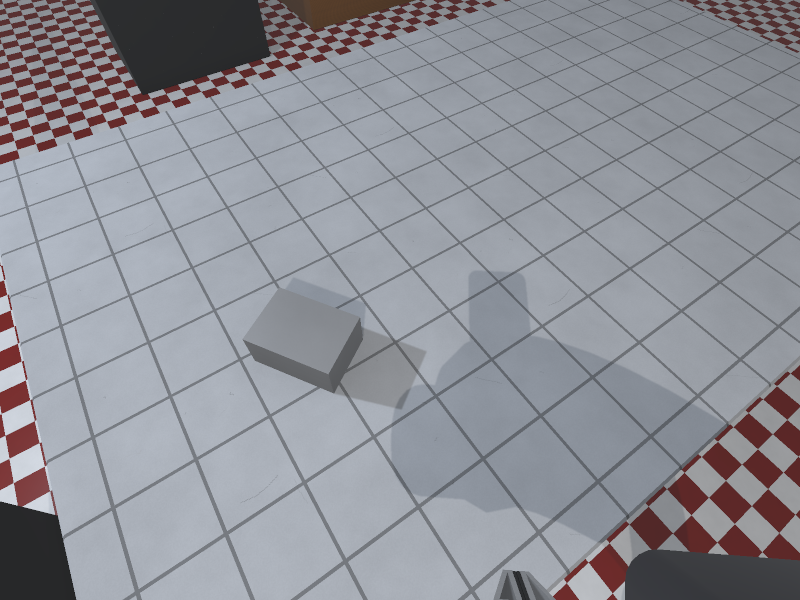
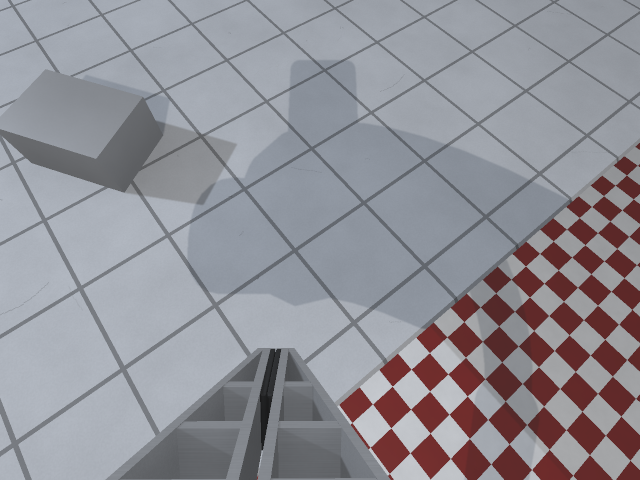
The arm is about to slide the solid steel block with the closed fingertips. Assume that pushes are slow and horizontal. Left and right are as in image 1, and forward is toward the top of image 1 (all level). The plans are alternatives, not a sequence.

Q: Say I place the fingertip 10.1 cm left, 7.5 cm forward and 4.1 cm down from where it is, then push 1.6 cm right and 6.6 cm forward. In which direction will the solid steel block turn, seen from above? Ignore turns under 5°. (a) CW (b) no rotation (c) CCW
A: c

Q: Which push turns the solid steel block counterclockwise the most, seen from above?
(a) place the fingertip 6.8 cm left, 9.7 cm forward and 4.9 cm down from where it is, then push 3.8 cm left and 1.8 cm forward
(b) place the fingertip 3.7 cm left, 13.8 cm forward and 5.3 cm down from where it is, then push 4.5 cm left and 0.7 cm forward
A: (b)

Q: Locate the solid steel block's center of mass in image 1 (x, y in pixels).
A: (306, 339)

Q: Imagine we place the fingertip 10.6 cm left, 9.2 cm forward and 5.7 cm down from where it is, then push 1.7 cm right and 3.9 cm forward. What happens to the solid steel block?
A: It slides, and turns counterclockwise by about 35° (seen from above).

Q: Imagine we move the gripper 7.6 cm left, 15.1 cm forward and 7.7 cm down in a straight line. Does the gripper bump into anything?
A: Yes
